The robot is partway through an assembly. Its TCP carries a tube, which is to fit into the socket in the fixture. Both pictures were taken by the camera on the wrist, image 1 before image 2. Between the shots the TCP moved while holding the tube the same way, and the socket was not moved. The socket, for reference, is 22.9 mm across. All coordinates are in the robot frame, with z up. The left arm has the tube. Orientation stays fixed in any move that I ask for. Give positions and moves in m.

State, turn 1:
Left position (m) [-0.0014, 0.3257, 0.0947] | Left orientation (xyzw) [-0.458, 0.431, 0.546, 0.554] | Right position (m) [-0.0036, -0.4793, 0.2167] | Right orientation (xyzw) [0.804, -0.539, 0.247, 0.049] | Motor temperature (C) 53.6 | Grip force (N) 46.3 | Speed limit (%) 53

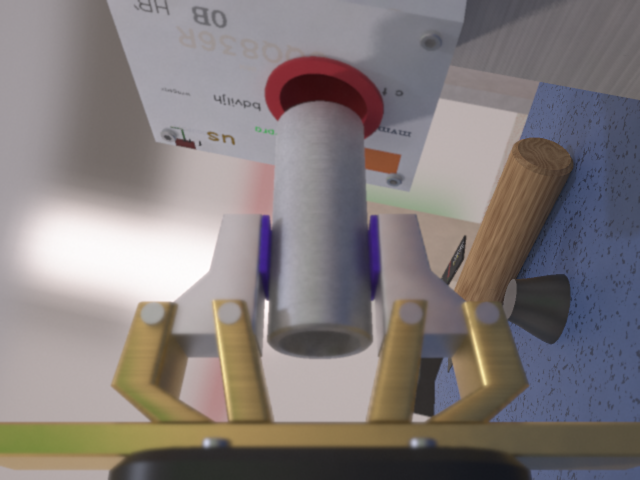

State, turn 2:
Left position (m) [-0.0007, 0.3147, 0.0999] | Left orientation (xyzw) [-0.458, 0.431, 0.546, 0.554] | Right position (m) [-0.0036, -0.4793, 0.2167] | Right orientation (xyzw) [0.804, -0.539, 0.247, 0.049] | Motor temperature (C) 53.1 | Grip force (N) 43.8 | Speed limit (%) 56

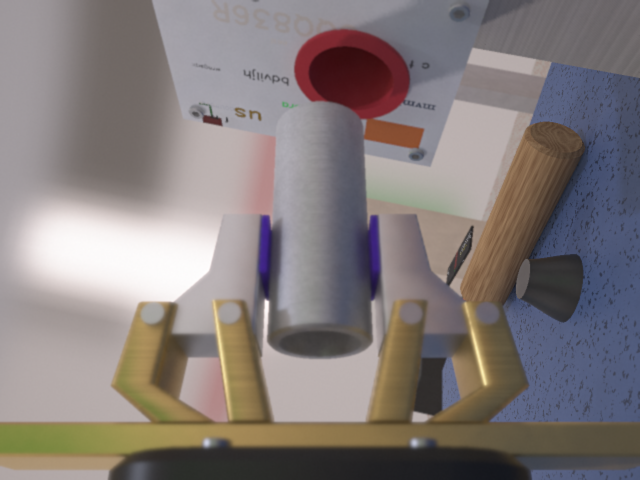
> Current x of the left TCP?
-0.0007 m
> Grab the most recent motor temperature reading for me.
53.1 C
